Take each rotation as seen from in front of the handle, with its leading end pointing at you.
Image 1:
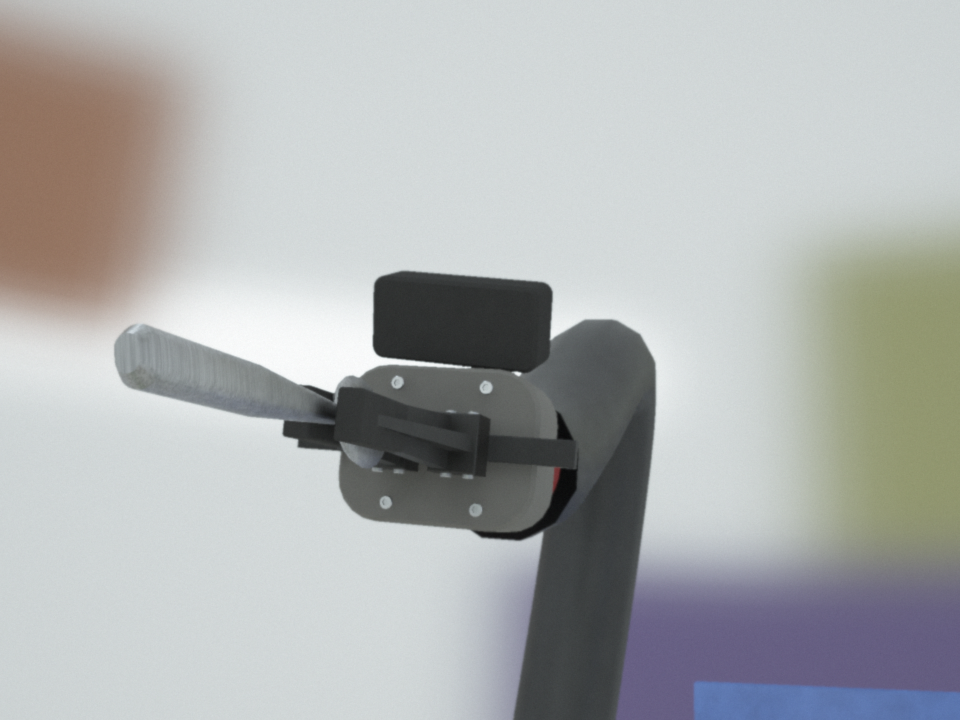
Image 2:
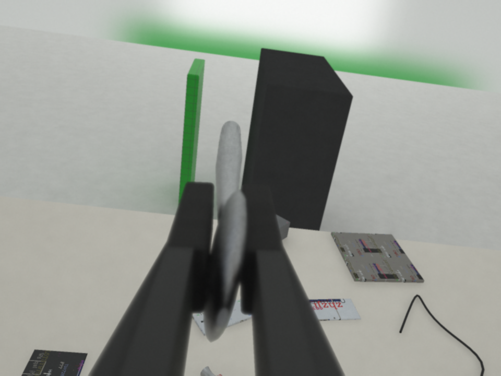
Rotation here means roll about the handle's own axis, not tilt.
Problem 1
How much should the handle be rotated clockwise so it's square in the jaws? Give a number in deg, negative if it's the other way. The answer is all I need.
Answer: +12
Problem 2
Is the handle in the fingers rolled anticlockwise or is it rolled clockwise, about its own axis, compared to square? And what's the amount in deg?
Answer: 12° anticlockwise
